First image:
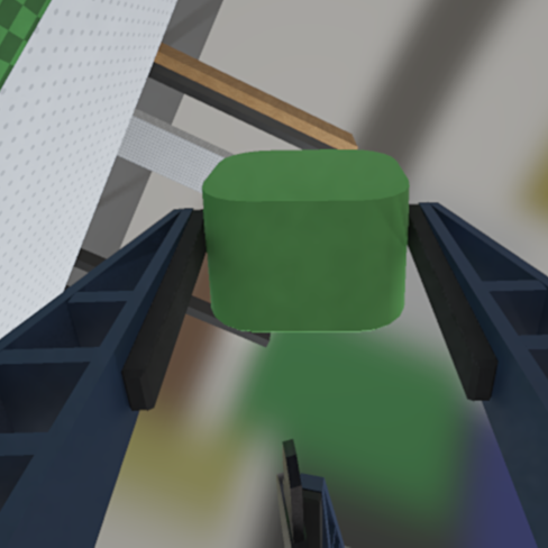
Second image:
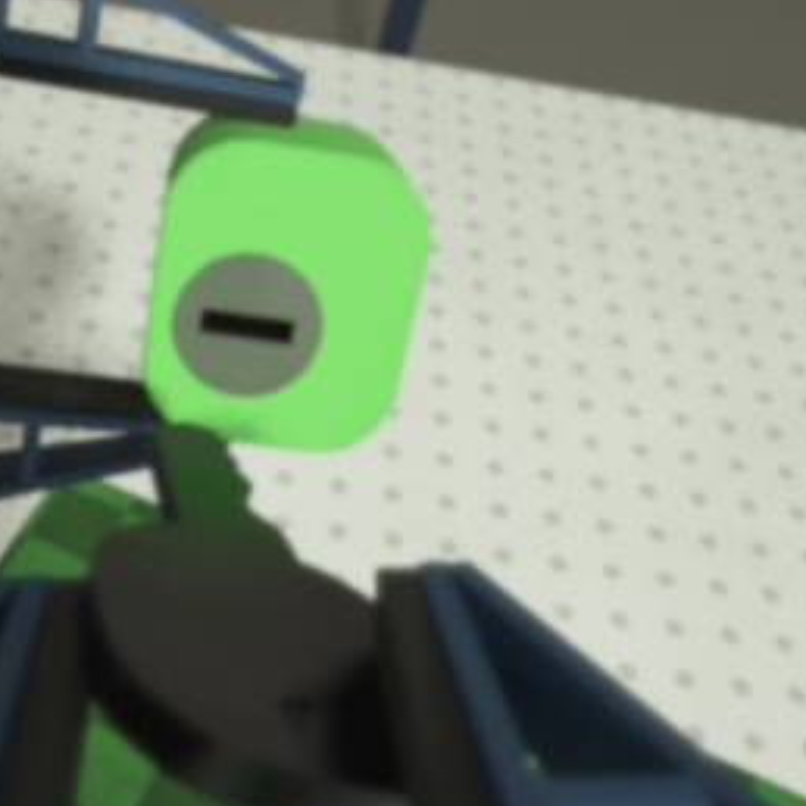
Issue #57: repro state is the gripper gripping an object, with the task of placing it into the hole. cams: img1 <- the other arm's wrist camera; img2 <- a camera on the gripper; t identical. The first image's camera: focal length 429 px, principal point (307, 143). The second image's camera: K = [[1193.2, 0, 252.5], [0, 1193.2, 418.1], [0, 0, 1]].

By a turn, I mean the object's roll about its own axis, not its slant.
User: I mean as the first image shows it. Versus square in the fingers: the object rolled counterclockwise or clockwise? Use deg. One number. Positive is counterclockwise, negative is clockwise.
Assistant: +26
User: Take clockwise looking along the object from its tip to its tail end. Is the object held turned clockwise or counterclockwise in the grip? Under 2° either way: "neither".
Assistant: counterclockwise
